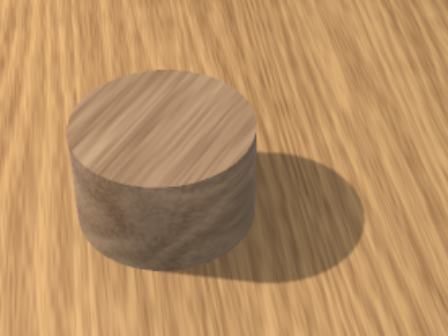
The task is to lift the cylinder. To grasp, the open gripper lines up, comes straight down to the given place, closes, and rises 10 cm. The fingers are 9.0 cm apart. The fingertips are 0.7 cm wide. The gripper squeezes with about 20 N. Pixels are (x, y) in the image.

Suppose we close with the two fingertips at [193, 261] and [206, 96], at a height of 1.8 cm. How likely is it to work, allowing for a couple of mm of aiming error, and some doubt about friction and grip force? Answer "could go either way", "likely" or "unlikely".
likely
